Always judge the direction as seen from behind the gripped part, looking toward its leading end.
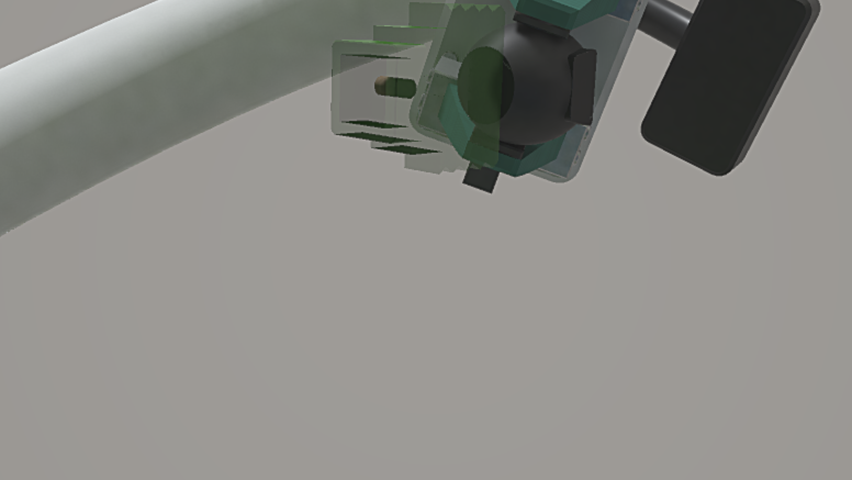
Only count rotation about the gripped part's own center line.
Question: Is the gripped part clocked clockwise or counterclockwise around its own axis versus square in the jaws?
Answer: Clockwise
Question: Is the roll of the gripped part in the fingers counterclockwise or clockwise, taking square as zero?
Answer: Clockwise
